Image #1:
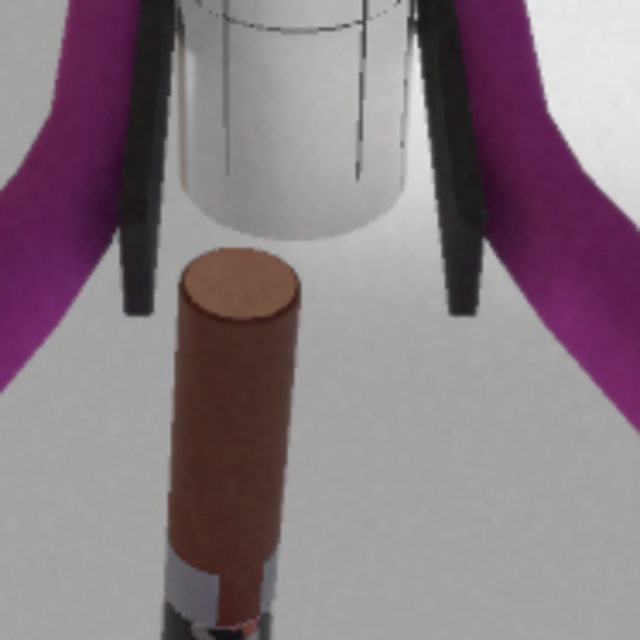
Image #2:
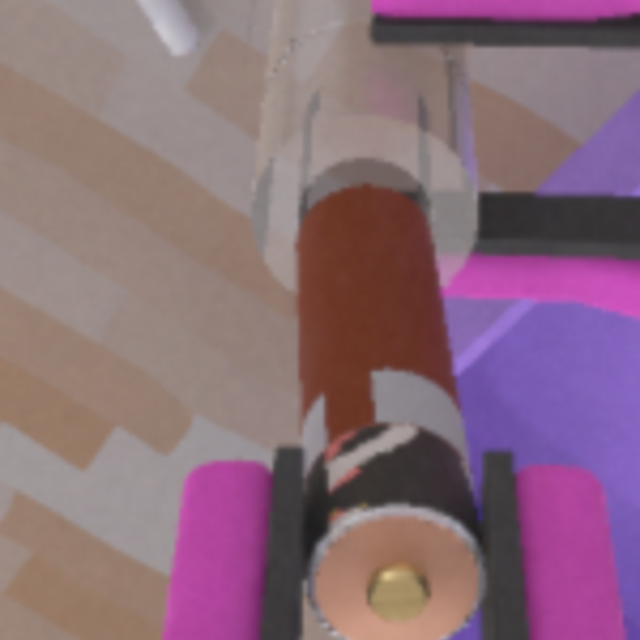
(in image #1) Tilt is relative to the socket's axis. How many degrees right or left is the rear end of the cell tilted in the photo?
3° left.
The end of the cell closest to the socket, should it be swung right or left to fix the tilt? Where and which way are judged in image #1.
It should be swung left.
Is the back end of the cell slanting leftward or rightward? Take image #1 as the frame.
It slants leftward.
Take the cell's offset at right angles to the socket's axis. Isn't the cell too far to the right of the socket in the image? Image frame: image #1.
No
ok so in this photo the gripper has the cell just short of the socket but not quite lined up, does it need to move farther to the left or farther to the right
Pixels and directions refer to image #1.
farther to the right
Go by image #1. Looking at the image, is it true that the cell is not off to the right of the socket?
Yes
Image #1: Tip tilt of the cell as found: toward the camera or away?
As found, the tip is tilted 3° away from the camera.
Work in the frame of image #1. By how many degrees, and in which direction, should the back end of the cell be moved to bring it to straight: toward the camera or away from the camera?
3°, away from the camera
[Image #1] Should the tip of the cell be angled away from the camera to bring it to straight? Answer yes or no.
no
